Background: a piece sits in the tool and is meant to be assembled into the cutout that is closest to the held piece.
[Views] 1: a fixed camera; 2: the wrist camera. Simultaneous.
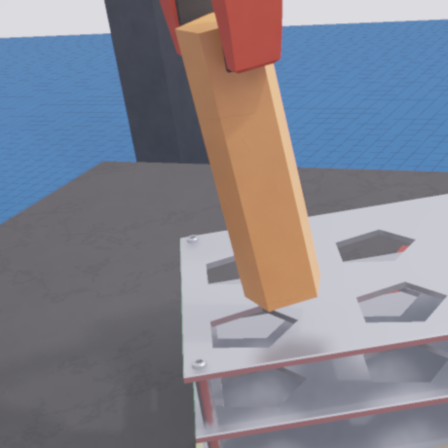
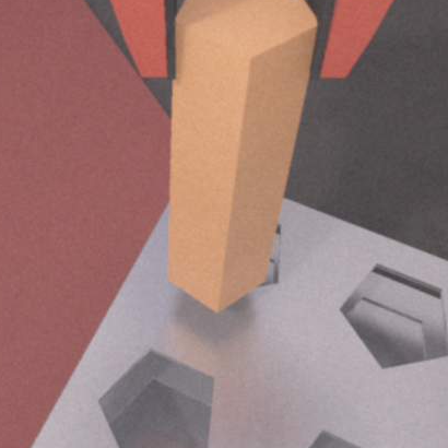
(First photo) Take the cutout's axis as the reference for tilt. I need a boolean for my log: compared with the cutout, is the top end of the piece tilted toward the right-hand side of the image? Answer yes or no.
no
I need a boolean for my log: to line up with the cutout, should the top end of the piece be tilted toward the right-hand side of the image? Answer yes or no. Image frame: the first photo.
yes
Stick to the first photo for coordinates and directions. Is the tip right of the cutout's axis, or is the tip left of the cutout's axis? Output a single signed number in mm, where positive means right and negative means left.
14
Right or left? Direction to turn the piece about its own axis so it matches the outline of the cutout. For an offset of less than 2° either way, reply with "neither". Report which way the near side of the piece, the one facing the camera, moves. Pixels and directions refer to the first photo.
Left
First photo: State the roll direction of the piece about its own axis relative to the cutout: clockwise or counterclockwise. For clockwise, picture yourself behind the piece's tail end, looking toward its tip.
Counterclockwise
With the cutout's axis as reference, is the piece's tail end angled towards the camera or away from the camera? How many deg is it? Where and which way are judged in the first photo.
0°
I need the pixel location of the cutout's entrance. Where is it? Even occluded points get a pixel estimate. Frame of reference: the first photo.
(250,327)
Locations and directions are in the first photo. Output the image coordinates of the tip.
(285,290)
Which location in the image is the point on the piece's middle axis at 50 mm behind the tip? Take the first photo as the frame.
(252,152)
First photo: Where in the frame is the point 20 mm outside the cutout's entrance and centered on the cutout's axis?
(241,275)
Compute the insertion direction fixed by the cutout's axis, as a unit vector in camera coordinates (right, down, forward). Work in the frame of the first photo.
[0.15, 0.90, 0.41]
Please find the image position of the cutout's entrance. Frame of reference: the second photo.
(235,248)
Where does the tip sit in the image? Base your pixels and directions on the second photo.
(215,266)
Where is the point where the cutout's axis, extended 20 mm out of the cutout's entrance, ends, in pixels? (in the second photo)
(238,214)
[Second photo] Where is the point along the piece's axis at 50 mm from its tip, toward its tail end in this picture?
(229,152)
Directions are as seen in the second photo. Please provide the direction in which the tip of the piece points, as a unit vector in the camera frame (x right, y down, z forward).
[-0.03, 0.70, 0.71]
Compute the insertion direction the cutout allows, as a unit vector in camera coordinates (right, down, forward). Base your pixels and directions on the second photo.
[0.01, 0.65, 0.76]
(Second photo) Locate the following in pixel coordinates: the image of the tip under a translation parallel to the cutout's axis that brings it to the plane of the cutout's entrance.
(214,285)
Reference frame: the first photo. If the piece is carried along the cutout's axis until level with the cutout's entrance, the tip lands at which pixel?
(290,322)
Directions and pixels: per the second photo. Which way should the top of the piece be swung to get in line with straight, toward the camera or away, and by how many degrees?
Toward the camera, 4°
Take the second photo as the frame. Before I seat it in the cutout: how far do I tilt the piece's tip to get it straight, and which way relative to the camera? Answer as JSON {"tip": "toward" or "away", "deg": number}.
{"tip": "away", "deg": 4}
